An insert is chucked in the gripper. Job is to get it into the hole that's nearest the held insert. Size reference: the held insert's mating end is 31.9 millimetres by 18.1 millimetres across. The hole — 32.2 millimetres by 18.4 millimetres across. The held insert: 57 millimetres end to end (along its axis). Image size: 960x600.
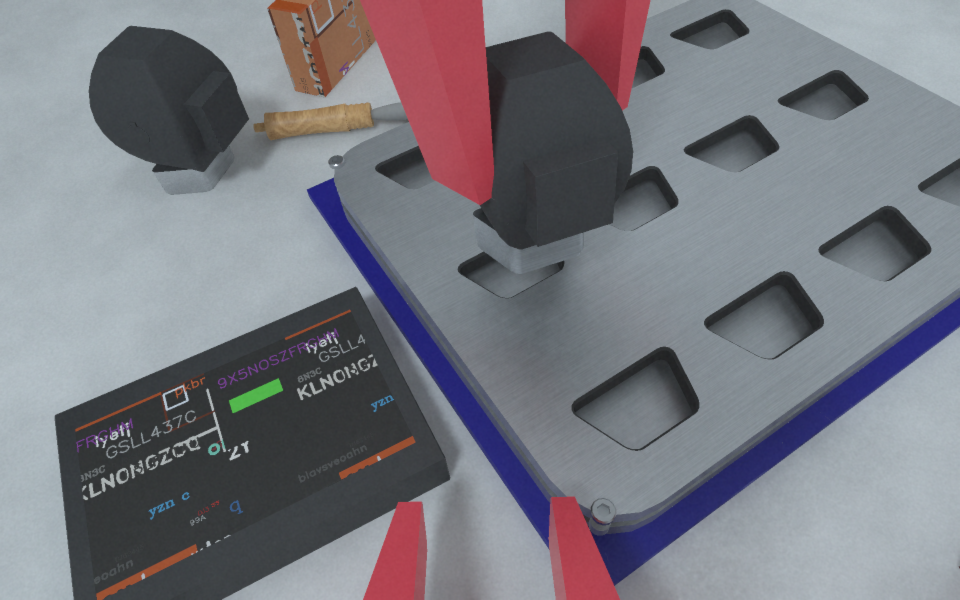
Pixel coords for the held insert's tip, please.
(537, 246)

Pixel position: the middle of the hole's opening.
(517, 262)

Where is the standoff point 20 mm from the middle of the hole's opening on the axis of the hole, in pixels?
(517, 216)

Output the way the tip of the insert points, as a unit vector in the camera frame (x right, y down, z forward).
[0.10, 0.70, 0.71]

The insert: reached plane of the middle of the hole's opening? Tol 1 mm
no

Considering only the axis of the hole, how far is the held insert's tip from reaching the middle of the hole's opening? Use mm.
10.0 mm

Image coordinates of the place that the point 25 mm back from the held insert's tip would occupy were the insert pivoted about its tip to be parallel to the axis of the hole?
(539, 182)

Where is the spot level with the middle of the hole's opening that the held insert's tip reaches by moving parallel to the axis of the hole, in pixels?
(536, 268)

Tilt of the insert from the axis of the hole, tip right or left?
right

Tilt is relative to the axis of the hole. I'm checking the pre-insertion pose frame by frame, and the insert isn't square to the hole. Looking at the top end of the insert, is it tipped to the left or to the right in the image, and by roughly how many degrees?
To the left, about 3°

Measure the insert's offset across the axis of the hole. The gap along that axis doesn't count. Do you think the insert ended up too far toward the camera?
Yes

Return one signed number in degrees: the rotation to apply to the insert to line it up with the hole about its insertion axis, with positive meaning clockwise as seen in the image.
-12

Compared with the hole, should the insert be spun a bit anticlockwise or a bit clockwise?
anticlockwise

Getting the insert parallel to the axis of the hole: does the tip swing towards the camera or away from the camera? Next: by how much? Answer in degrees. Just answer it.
8° away

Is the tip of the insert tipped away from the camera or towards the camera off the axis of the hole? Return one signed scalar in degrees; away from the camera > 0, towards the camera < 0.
-8

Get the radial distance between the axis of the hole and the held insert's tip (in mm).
6.2
